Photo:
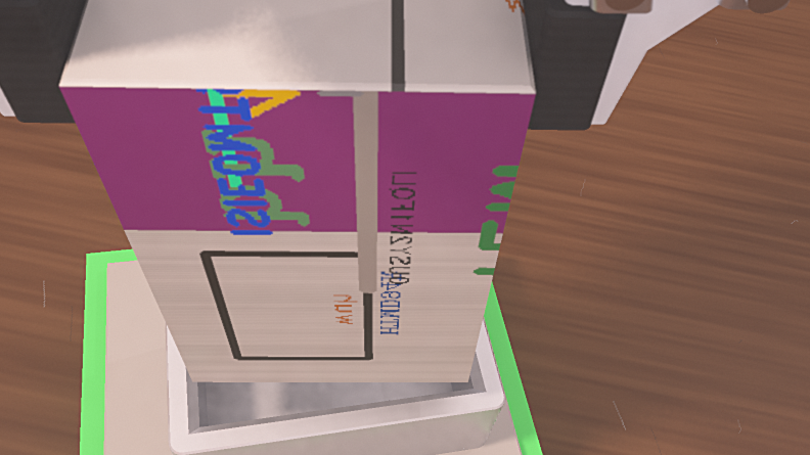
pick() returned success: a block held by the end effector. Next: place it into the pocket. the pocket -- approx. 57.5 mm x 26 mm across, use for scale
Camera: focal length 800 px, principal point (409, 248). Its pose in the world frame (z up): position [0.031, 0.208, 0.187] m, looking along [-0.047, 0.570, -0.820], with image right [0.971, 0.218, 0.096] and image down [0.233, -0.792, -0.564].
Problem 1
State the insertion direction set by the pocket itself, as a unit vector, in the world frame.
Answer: [0.00, 0.00, -1.00]

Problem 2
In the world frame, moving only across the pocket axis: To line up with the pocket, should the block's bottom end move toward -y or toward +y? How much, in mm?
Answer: +y, 0.5 mm

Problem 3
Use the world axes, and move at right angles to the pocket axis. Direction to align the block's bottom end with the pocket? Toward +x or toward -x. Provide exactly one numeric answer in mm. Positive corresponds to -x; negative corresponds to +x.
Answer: 0.2

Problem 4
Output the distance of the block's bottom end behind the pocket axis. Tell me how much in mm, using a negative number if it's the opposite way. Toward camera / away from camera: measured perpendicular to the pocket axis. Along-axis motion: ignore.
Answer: -0.6

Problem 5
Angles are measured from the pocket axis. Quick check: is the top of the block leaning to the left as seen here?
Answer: Yes.

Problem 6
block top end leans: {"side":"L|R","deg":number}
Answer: {"side":"L","deg":3}

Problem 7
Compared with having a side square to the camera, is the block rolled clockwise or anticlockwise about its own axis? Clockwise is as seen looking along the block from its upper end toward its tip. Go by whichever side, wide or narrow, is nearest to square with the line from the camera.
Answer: clockwise

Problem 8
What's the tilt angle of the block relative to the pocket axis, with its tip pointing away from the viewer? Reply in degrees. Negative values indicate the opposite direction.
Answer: 1

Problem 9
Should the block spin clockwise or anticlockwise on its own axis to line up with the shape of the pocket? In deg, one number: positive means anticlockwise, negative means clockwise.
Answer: 10

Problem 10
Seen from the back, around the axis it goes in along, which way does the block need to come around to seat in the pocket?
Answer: Counterclockwise

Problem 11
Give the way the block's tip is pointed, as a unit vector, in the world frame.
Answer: [0.06, 0.03, -1.00]

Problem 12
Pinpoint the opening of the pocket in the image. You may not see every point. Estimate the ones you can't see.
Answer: (332, 347)

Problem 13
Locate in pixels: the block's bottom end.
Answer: (333, 332)

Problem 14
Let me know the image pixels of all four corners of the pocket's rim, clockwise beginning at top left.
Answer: (192, 311), (448, 281), (475, 384), (198, 423)

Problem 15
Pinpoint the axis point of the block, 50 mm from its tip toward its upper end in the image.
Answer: (320, 181)

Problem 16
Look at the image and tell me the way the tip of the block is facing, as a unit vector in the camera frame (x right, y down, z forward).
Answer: [-0.04, 0.56, 0.83]

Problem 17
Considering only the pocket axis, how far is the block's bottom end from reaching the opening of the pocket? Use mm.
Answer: 8.0 mm

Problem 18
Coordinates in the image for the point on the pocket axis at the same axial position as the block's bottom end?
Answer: (333, 329)

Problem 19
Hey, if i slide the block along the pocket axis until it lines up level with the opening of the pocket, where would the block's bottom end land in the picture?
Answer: (332, 349)

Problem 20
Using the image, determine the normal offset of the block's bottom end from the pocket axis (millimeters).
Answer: 0.6 mm
